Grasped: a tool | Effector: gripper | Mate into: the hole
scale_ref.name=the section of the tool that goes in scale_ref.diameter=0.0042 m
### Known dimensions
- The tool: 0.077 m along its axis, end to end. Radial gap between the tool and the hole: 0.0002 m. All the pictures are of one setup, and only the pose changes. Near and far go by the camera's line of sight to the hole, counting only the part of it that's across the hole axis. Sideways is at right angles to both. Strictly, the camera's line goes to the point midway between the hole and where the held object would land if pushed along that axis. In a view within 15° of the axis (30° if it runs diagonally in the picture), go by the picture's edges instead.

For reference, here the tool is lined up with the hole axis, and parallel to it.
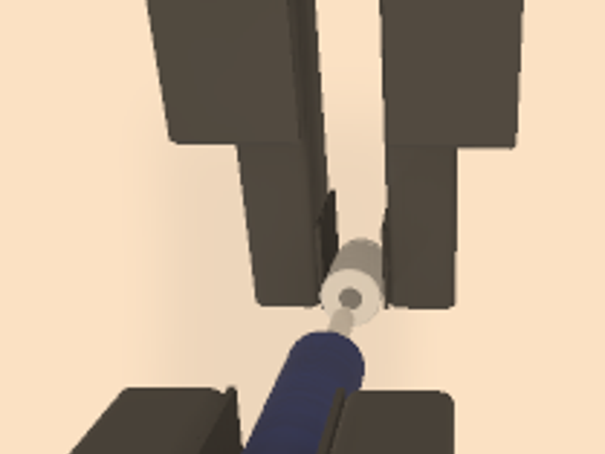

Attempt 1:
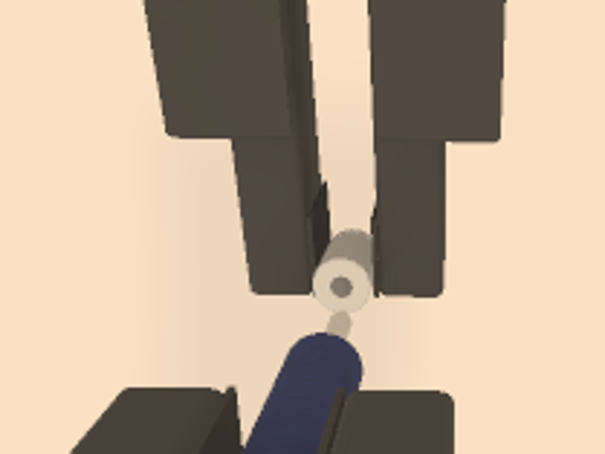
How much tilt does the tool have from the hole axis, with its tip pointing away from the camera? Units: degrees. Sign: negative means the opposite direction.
1.4

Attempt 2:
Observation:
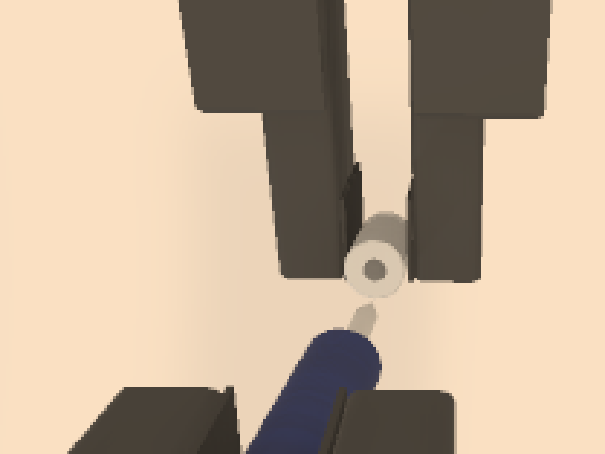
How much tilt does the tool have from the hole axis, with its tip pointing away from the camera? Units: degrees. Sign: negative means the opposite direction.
-1.3

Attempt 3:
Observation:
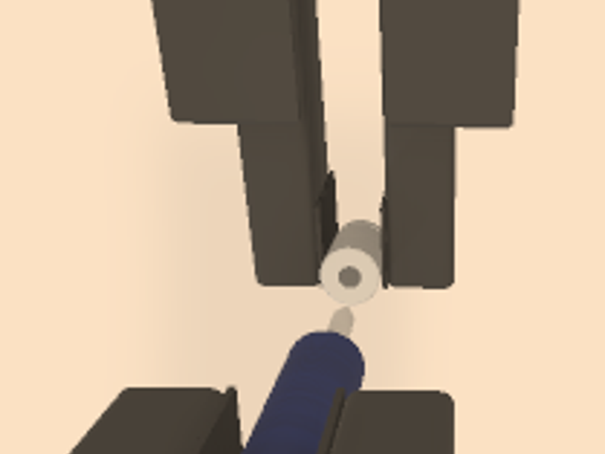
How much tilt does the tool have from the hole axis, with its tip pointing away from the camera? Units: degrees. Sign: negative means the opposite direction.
0.0

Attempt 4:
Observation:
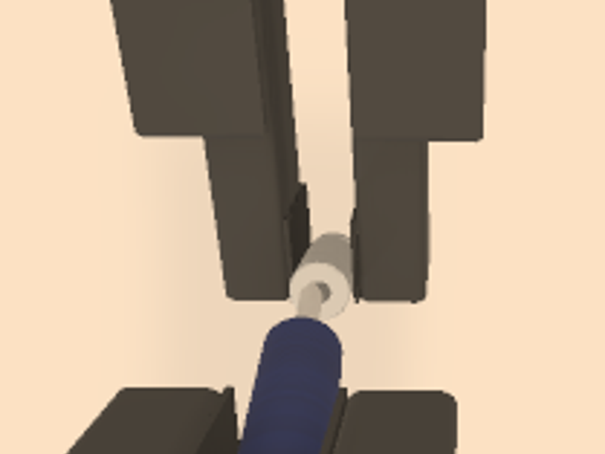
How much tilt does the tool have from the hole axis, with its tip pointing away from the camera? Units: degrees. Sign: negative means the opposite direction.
-2.1

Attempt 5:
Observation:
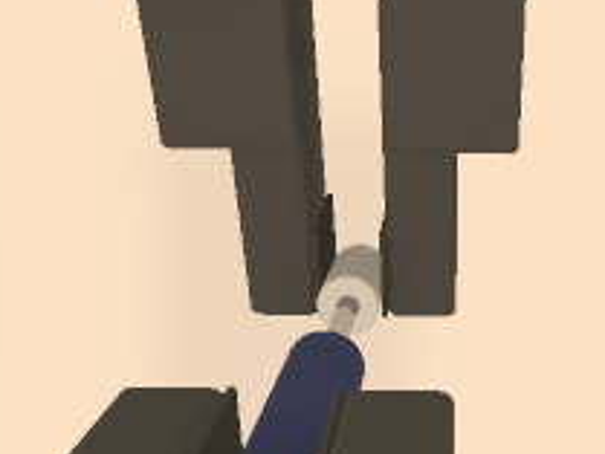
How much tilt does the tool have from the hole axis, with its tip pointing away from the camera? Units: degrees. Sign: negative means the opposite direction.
0.0

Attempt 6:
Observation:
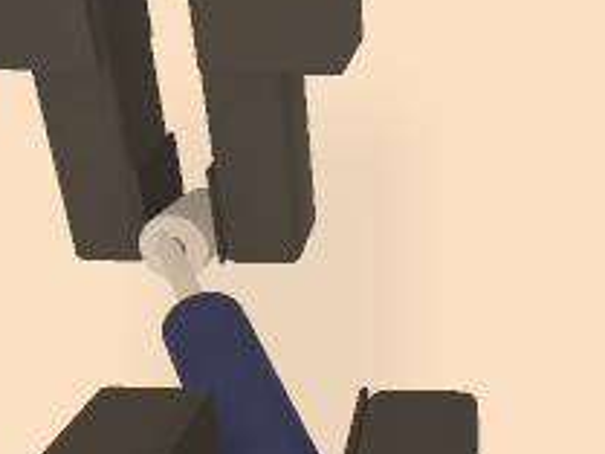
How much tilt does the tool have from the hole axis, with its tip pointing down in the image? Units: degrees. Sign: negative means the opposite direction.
-18.1

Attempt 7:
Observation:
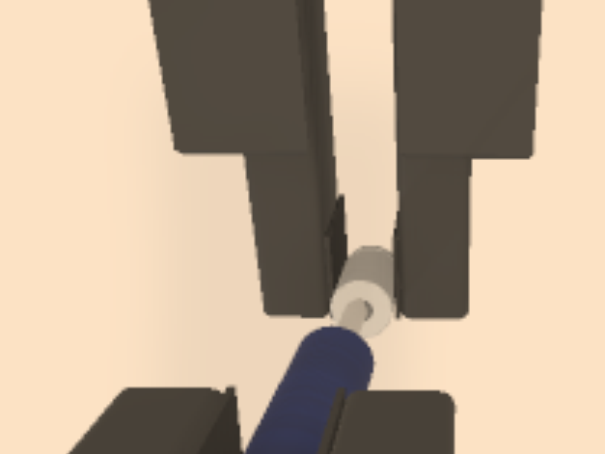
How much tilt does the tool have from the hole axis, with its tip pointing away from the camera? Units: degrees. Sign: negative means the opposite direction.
-0.7
